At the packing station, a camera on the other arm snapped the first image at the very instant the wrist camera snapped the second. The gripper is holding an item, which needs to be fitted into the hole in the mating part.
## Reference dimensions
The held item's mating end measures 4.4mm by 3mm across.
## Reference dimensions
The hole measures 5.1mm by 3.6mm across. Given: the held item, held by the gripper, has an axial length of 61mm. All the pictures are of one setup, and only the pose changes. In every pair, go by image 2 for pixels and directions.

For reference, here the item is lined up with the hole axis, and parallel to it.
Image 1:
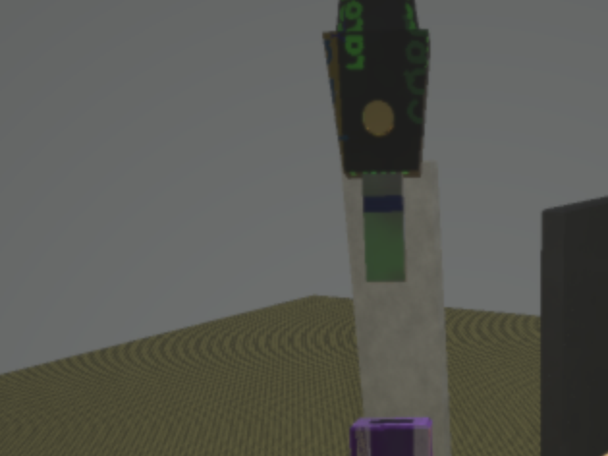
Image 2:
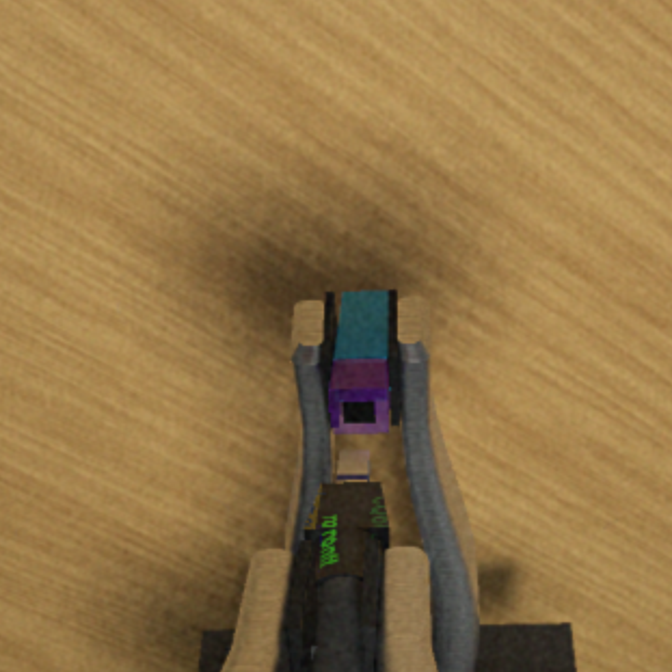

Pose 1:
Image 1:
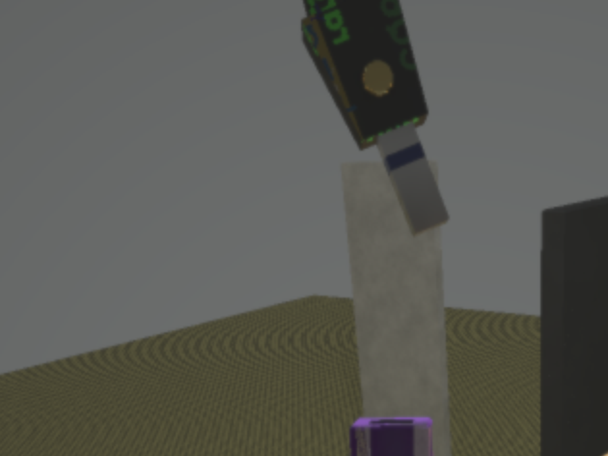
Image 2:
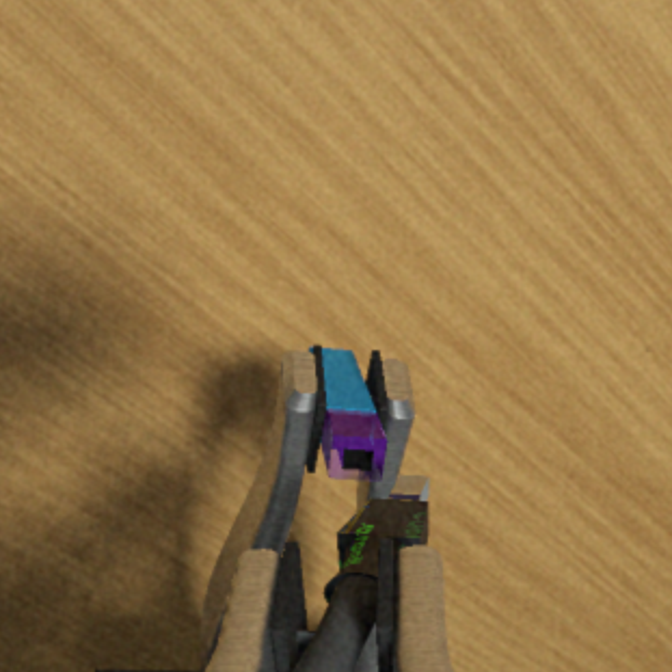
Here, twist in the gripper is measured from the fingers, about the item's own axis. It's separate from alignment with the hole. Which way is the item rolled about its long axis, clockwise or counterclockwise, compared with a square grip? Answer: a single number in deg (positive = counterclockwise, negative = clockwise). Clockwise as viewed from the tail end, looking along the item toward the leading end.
0
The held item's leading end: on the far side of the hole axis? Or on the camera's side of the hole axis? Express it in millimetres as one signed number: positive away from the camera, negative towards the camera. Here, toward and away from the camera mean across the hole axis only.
-4
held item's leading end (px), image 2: [415, 484]
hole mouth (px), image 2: [357, 459]
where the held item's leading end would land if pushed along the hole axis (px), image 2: [391, 426]
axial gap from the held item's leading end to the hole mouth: 22 mm

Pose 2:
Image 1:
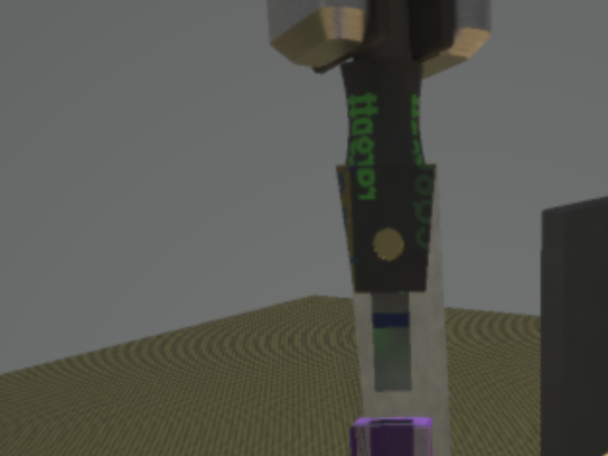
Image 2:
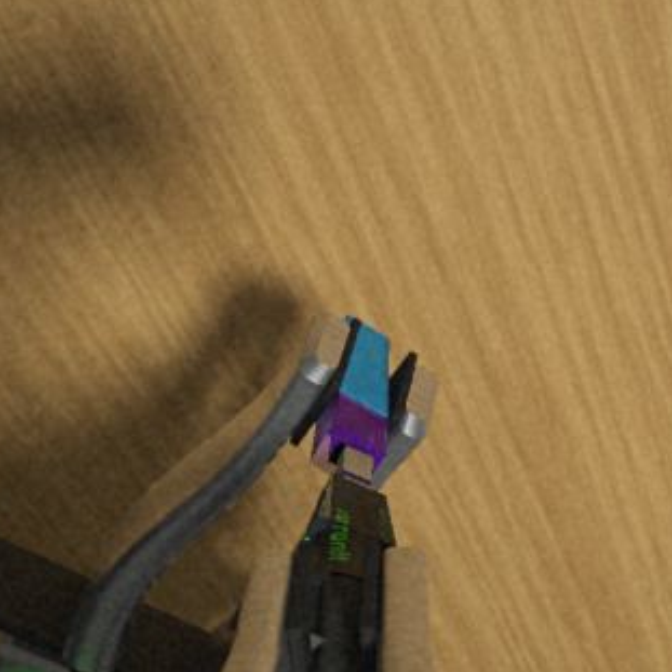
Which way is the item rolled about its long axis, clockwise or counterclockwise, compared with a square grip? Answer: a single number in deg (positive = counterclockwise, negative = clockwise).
-28
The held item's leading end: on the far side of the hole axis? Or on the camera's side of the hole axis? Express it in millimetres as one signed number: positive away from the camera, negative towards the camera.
-2
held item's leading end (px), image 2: [355, 459]
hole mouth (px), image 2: [347, 459]
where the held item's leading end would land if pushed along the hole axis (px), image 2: [356, 448]
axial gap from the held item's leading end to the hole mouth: 3 mm

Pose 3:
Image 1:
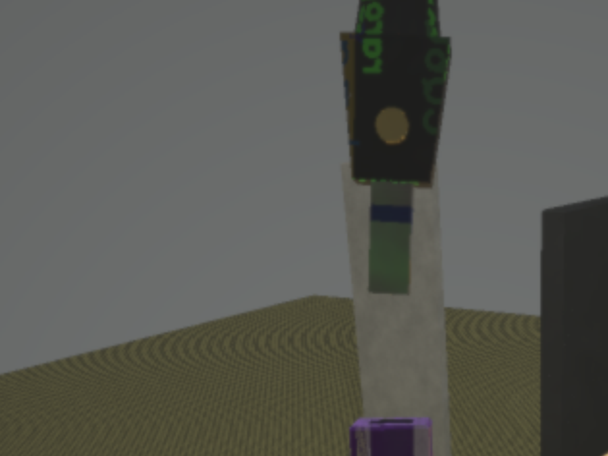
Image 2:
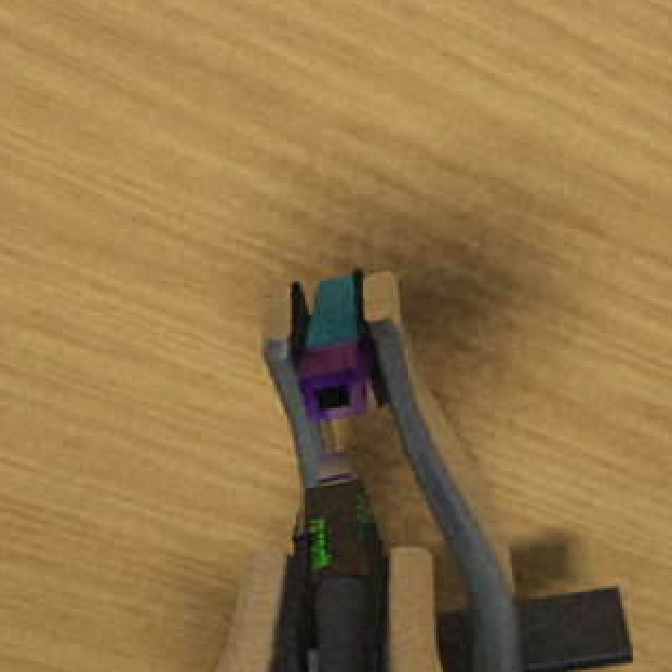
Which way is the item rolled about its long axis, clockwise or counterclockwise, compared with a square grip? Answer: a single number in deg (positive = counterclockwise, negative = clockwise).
9
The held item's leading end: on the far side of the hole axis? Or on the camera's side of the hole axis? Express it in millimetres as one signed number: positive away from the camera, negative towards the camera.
3
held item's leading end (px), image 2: [335, 460]
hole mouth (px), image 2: [332, 397]
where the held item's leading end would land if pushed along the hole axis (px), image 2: [340, 418]
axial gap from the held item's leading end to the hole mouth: 15 mm

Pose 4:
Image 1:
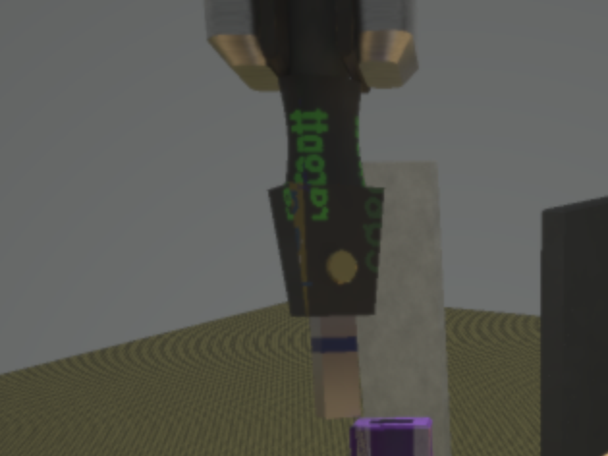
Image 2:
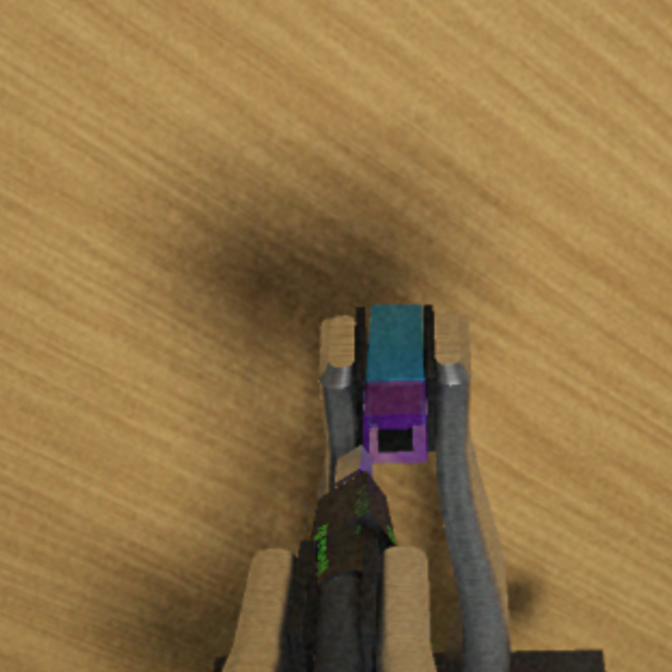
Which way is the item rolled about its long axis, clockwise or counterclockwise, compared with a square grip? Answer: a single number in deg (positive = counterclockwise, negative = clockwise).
32
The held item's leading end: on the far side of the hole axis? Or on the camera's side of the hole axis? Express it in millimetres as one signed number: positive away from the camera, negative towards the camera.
3
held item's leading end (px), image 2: [355, 459]
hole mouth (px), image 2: [395, 440]
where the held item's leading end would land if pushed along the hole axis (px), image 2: [355, 456]
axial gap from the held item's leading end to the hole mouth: 1 mm

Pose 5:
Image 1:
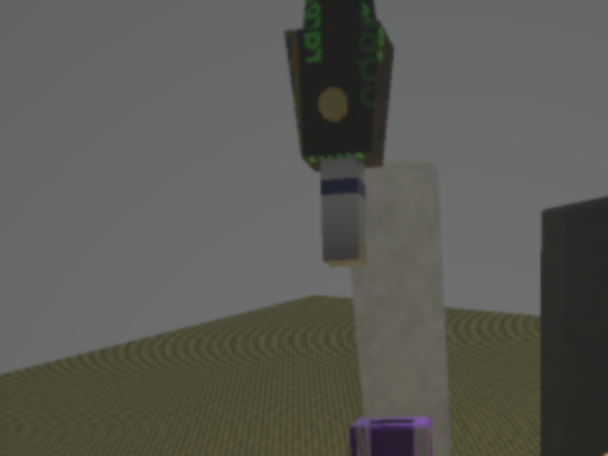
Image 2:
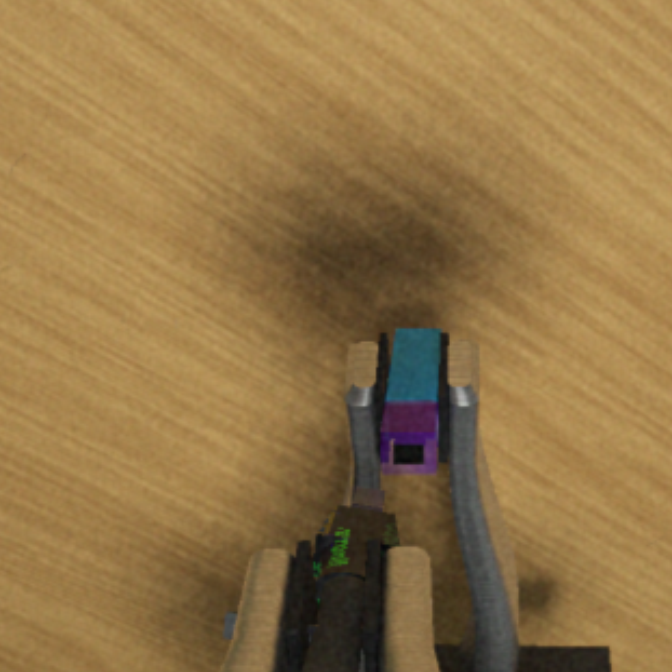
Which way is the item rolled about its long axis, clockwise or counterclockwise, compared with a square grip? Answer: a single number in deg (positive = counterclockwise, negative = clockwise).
-10
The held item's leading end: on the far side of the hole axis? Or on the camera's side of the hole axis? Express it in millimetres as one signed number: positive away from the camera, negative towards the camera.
-2
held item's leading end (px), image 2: [369, 497]
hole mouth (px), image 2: [408, 454]
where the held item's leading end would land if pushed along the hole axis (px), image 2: [378, 442]
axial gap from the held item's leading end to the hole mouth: 18 mm
